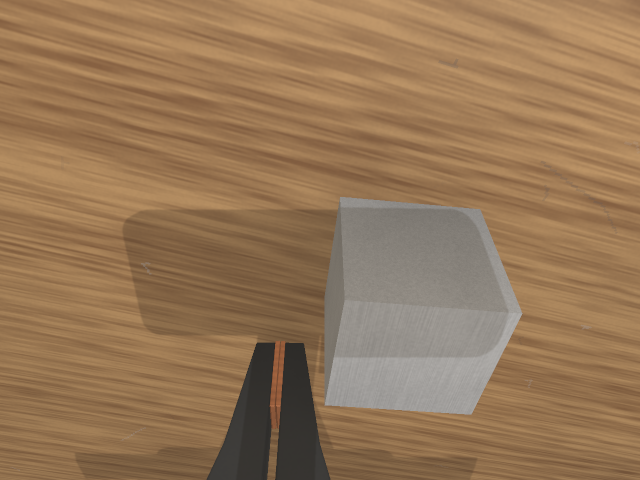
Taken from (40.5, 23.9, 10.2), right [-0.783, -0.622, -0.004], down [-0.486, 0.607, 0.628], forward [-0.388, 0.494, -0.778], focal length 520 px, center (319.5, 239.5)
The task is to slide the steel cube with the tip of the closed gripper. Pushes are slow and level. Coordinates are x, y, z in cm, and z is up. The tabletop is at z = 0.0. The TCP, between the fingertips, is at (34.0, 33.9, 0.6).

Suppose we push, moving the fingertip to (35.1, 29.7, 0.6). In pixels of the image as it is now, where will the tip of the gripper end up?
(347, 246)

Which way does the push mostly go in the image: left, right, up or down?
up

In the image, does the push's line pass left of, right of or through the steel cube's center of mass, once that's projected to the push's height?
Left of it

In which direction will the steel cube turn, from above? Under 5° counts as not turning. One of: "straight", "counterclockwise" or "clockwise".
clockwise
